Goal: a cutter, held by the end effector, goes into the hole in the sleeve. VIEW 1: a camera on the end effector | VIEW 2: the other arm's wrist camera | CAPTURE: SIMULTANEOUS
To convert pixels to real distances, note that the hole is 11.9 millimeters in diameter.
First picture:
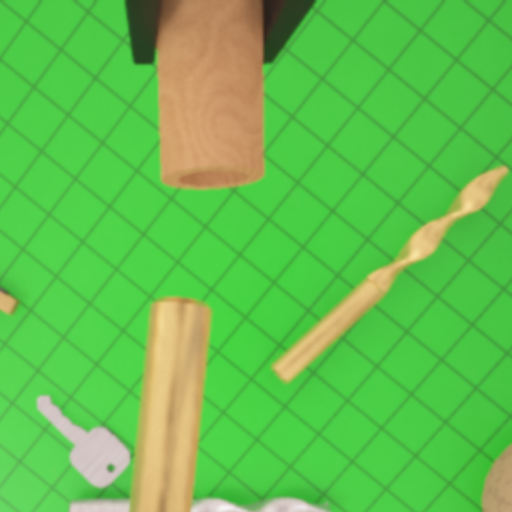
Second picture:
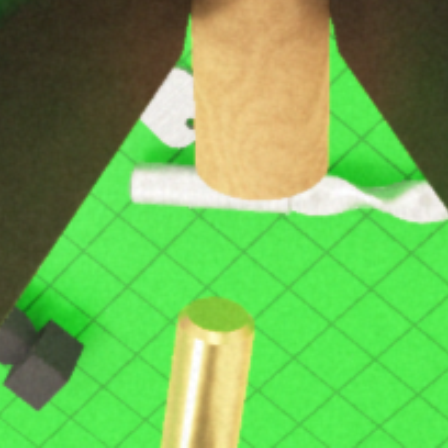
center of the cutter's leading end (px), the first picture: (181, 301)
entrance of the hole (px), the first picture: (212, 178)
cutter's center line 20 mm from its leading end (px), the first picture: (169, 418)
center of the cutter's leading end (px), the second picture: (217, 314)
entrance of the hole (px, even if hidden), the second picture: (262, 163)
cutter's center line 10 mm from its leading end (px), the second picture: (208, 378)
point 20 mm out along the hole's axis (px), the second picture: (263, 287)
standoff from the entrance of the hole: 21.1 mm
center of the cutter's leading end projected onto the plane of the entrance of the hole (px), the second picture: (213, 180)
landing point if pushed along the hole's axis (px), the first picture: (178, 173)

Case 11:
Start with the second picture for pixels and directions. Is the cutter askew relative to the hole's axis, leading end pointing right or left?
right

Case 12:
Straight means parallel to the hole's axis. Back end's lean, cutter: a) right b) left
b

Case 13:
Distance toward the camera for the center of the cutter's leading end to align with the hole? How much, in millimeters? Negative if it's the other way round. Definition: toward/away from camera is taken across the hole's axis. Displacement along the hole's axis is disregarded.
-3.9

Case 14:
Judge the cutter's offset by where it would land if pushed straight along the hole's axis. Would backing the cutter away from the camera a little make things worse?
No

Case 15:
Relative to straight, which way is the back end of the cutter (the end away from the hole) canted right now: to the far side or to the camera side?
Camera side
